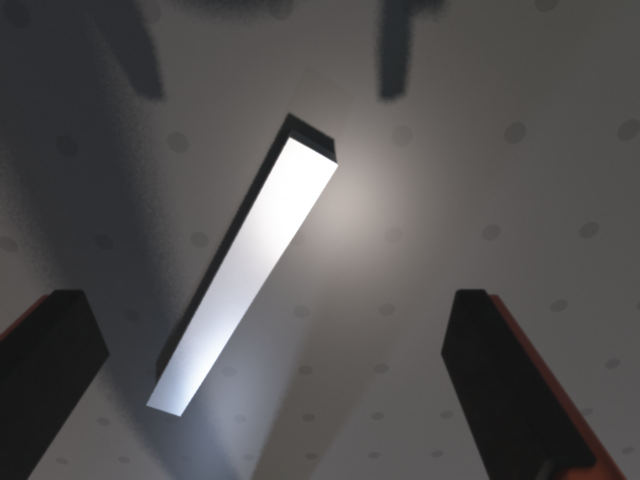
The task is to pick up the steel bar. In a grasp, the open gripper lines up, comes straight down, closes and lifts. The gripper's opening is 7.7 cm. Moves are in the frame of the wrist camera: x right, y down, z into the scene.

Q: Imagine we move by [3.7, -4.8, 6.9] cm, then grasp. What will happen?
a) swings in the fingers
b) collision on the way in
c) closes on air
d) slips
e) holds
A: b
